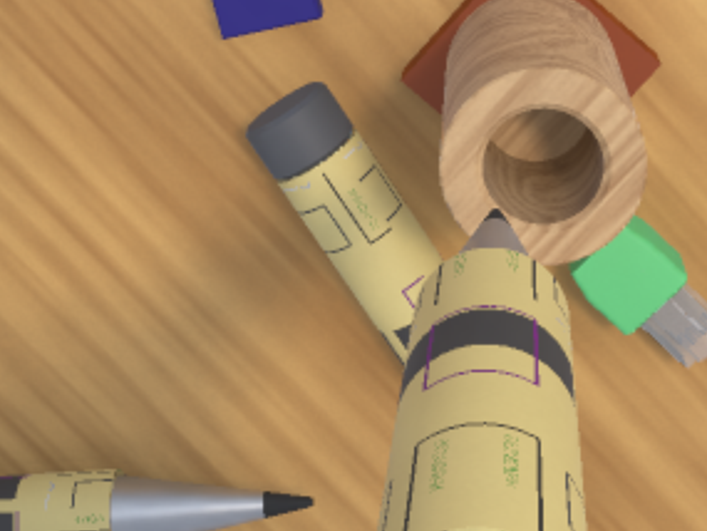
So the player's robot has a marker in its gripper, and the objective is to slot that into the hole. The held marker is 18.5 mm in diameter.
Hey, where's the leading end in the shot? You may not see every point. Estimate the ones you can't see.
[495, 214]
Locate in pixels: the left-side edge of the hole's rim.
[482, 174]
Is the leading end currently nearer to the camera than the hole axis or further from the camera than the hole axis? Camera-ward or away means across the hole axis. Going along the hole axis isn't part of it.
nearer
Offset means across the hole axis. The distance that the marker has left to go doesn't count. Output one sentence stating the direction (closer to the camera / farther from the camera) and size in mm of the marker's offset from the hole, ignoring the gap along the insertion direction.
The marker is 1.7 mm closer to the camera.
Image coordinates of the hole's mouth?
[543, 169]
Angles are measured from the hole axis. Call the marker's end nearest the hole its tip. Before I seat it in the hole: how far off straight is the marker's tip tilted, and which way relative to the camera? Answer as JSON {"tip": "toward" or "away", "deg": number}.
{"tip": "away", "deg": 1.6}
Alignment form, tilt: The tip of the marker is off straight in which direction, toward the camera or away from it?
The tip is off straight by 1.6° away from the camera.
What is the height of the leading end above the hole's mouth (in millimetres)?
24.1
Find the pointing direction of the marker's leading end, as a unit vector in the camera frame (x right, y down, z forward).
[0.02, -0.25, 0.97]
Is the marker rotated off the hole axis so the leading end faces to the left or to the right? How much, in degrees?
1.3 degrees right
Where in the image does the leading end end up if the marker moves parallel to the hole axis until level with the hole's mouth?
[494, 162]
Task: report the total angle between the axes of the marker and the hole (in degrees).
2.1
